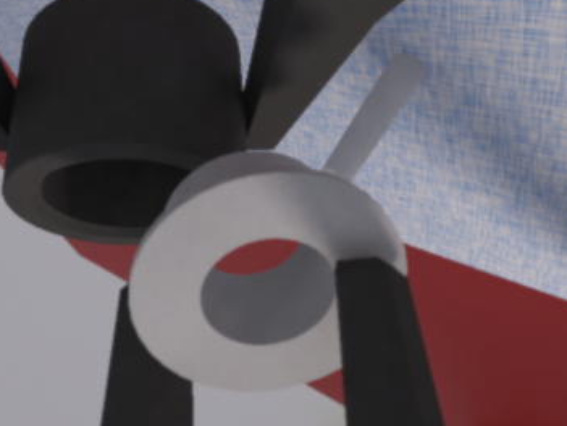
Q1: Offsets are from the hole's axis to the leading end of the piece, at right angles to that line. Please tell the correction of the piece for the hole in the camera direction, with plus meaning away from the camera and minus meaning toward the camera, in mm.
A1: +14.8 mm

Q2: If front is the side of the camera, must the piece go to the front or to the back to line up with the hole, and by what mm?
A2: To the back, 14.8 mm.

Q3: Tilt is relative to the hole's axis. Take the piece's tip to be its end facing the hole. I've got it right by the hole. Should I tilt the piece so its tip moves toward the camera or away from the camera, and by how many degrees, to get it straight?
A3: Tip toward the camera, 34°

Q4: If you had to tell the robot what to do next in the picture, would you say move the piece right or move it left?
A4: I'd say move it left.

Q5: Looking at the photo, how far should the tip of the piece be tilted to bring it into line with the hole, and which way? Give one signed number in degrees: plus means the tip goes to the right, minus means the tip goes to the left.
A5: 4°
